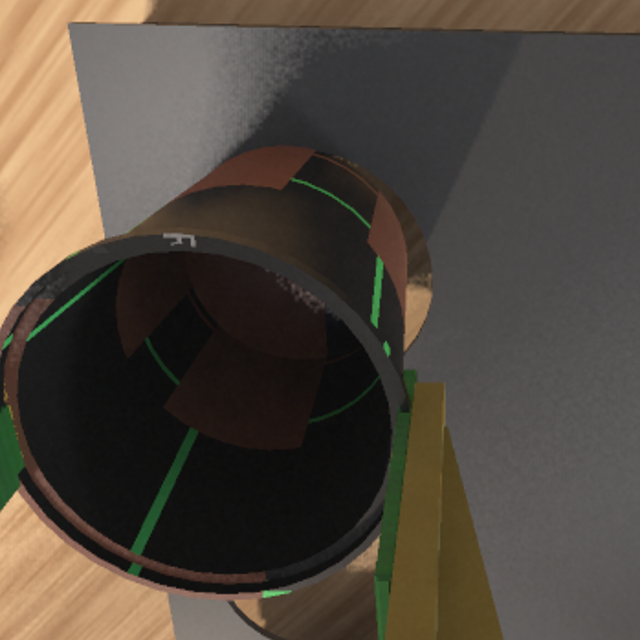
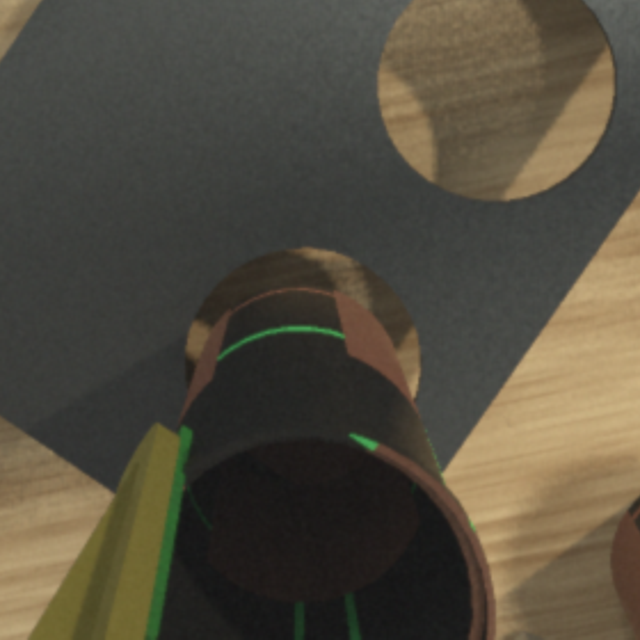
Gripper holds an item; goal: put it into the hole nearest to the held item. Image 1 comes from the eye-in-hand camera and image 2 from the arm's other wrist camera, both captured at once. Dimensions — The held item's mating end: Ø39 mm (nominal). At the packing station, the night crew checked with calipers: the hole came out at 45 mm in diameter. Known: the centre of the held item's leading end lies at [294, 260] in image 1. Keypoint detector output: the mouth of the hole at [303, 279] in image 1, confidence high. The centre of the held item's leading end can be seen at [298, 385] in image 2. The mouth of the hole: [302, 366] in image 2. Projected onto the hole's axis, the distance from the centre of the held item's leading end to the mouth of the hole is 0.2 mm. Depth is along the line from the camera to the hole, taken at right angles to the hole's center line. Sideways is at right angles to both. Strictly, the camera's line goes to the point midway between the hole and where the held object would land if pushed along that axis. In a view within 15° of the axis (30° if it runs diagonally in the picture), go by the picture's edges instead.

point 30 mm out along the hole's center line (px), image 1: [269, 352]
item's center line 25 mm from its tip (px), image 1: [264, 316]
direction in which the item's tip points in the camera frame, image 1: [0.00, -0.47, 0.88]
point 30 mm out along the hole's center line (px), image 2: [306, 454]
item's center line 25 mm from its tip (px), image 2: [300, 459]
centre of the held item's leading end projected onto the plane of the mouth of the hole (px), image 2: [298, 385]
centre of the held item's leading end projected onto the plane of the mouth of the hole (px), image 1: [294, 259]
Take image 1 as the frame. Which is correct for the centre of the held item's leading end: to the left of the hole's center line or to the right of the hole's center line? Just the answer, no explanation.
left
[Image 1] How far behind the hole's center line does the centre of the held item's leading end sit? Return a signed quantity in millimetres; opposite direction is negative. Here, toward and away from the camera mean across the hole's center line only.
-2
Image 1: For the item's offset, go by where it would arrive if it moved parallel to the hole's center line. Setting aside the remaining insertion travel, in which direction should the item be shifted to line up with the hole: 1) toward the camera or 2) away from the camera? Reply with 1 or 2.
2
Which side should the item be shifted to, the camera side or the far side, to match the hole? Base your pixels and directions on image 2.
The camera side, 4 mm.
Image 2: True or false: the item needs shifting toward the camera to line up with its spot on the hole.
True
